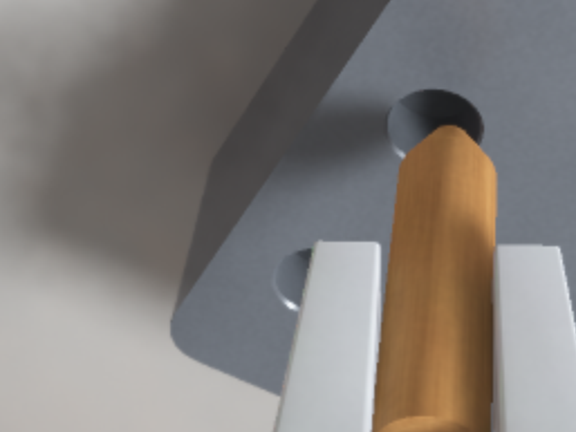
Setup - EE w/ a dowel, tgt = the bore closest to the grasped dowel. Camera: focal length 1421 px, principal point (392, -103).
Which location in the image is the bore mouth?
(433, 128)
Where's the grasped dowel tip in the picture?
(449, 141)
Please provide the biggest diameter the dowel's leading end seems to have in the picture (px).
39
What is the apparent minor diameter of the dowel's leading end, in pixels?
31
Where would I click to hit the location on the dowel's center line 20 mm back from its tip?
(440, 277)
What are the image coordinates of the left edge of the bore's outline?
(387, 126)
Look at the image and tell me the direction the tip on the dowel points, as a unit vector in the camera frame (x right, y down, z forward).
[0.08, -0.47, 0.88]
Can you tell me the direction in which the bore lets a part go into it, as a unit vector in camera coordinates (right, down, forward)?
[0.06, -0.50, 0.86]
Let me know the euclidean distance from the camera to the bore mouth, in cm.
15.5 cm
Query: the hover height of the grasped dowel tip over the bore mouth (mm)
5.1
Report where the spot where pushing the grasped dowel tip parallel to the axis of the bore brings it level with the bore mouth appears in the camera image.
(450, 109)
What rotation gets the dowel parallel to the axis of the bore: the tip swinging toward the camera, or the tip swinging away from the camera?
Toward
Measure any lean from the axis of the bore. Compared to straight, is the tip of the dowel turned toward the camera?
No
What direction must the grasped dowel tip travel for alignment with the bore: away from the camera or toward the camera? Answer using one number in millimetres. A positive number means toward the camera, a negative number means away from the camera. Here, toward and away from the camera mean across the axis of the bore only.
-2.7
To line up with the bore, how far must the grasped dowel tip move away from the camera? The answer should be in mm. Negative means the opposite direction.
2.7
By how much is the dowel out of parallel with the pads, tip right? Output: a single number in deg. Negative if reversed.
2
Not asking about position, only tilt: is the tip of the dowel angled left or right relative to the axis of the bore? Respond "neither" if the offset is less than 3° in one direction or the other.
neither
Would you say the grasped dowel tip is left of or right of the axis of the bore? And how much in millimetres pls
1.7 mm right
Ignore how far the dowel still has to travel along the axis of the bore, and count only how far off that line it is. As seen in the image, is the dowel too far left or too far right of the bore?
Too far right
